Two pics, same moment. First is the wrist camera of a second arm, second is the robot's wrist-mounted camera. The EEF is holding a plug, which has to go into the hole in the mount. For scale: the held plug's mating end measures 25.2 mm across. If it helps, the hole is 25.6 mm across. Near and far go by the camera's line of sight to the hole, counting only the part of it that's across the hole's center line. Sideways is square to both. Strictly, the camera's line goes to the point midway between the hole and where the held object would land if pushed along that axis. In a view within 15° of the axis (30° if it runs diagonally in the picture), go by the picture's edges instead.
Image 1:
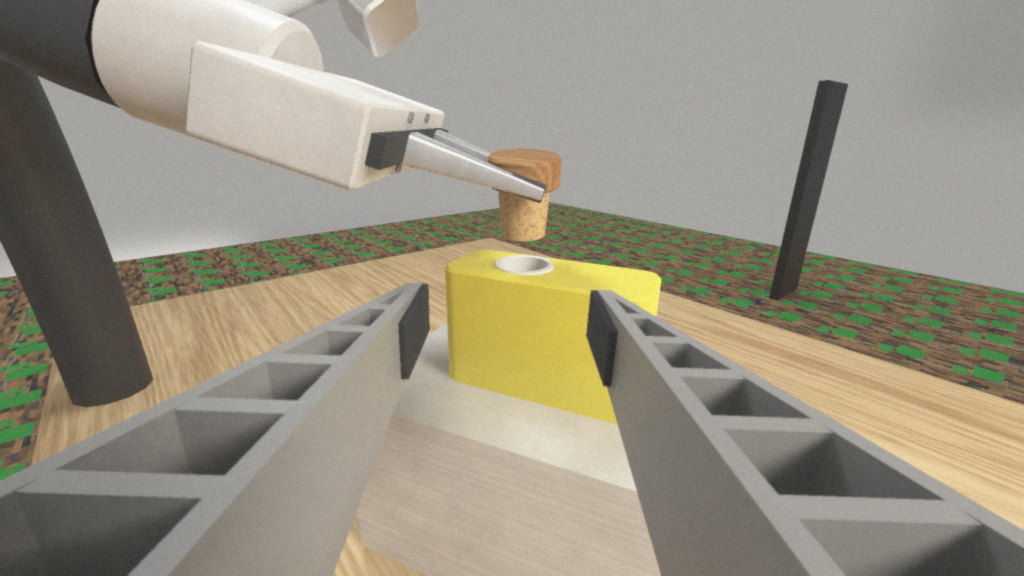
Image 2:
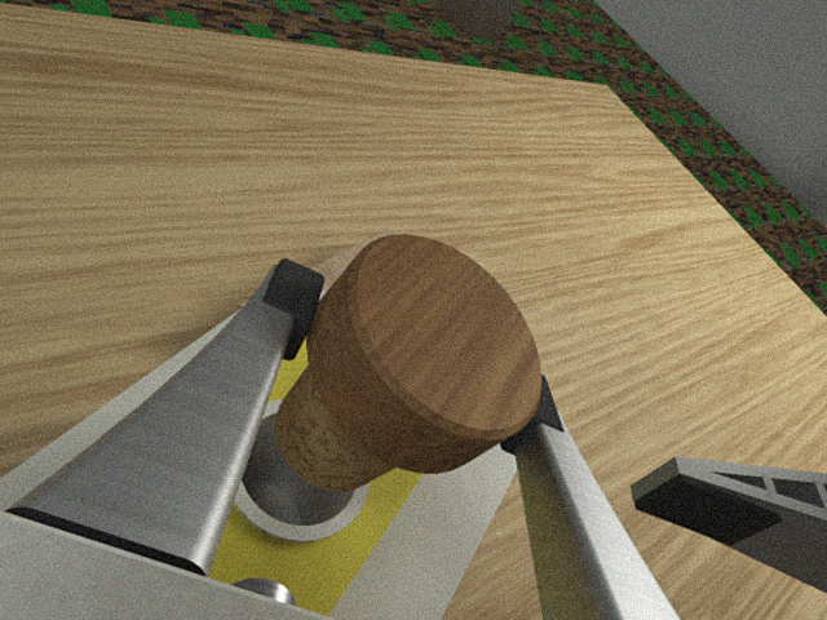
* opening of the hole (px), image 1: (524, 263)
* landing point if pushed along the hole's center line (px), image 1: (522, 263)
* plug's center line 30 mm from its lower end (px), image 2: (420, 356)
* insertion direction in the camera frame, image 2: [-0.44, 0.60, 0.67]
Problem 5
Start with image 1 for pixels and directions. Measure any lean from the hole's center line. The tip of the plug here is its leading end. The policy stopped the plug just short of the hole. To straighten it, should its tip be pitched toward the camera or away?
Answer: Its tip should be pitched toward the camera.
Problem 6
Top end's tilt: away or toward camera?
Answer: toward
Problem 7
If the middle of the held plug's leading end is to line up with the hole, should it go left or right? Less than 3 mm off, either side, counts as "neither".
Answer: neither
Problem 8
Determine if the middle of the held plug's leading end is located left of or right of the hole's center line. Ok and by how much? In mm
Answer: left, 1.2 mm
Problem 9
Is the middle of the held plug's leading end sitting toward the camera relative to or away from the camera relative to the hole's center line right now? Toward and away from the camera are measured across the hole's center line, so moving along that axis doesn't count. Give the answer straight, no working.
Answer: toward
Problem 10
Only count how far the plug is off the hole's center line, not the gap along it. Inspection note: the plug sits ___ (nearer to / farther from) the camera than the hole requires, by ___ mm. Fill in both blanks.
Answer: Nearer to, 0.9 mm
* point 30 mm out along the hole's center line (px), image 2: (354, 391)
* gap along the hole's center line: 16.8 mm
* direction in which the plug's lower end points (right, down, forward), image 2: [-0.55, 0.54, 0.64]
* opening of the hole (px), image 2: (300, 464)
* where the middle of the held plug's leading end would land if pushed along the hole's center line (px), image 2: (303, 471)
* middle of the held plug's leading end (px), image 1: (523, 232)
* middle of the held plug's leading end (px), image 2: (331, 434)
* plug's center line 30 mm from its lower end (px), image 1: (524, 175)
